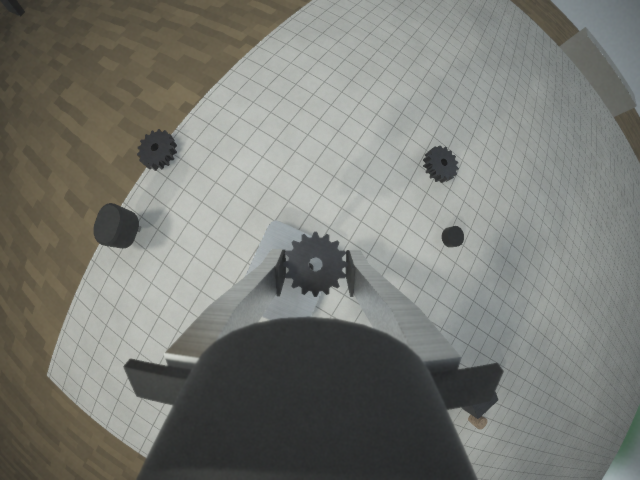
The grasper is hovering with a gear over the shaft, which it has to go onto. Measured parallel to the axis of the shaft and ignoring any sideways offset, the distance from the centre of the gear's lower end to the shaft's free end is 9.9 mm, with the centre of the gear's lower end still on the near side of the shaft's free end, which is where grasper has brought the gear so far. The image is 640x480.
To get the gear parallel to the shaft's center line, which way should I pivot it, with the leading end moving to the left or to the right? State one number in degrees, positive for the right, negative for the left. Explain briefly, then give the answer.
Leading end at x=315, y=264
10 mm back along its center line: x=315, y=264
If it were straight, that would be at x=317, y=263
The difference has a component of 2.4 px to the left
At about 1.52 px/mm, that's 2.4 / 1.52 = 1.6 mm
Its tail end leans asin(1.6 / 10) = 9° that way, so its leading end points to the right
So: -9
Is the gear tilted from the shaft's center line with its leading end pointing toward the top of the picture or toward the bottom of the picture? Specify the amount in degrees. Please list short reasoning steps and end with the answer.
Leading end at x=315, y=264
10 mm back along its center line: x=315, y=264
If it were straight, that would be at x=317, y=263
The difference has a component of 0.5 px toward the bottom of the picture
At about 1.53 px/mm, that's 0.5 / 1.53 = 0.3 mm
Its tail end leans asin(0.3 / 10) = 2° that way, so its leading end points toward the top of the picture
So: 2 degrees up
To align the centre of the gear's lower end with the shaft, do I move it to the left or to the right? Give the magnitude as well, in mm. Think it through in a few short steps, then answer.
Leading end at x=315, y=264, shaft at x=308, y=268
Gap along the axis ≈ 9.9 mm
Pushed straight on, it lands at x=313, y=264
Its miss has a component of 5.2 px to the right
Scale that way ≈ 1.38 px/mm
Offset = 5.2 / 1.38 = 3.8 mm
So: 3.8 mm left
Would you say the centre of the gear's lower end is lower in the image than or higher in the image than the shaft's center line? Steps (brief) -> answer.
Leading end at x=315, y=264, shaft at x=308, y=268
Gap along the axis ≈ 9.9 mm
Pushed straight on, it lands at x=313, y=264
Its miss has a component of 3.7 px toward the top of the picture
Scale that way ≈ 1.39 px/mm
Offset = 3.7 / 1.39 = 2.7 mm
So: Higher
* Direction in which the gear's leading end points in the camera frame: [-0.02, 0.07, 1.00]
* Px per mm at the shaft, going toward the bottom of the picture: 1.4
